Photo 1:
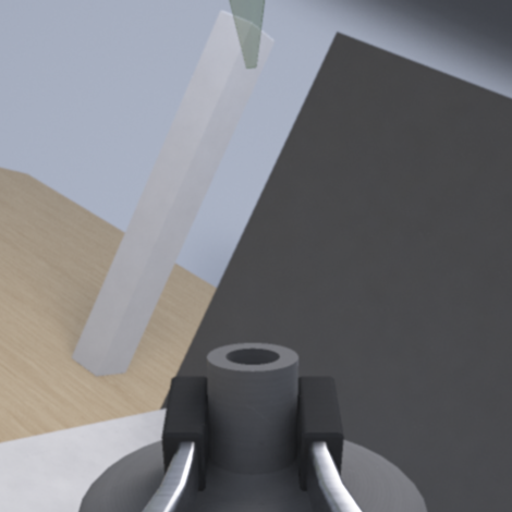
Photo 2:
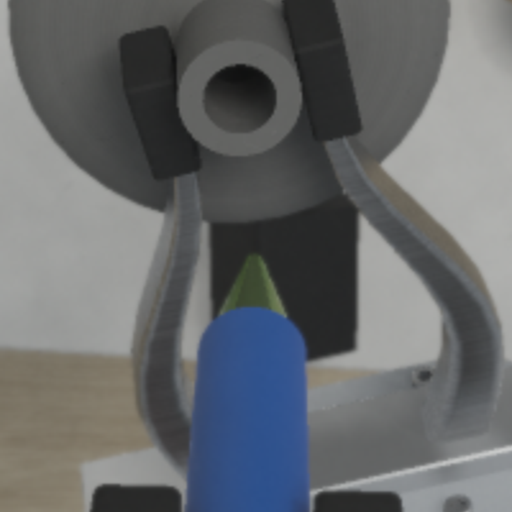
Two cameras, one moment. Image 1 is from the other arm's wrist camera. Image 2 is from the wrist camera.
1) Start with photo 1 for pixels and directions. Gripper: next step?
Swing the held dispenser's rear end 4° to the right, pivoting on its tip. Move the held dispenser 1.9 mm nearer to the camera. Then guide it straight in.
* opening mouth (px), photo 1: [252, 356]
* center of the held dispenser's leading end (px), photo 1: [251, 67]
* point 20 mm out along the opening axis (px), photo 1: [252, 242]
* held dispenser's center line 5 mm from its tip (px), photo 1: [249, 34]
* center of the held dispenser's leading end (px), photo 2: [254, 261]
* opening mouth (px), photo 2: [239, 99]
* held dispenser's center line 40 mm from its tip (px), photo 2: [247, 488]
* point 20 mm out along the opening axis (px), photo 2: [247, 164]
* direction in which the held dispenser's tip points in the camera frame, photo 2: [0.00, -0.51, 0.86]
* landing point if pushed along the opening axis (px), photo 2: [234, 85]
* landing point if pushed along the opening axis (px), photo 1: [251, 352]
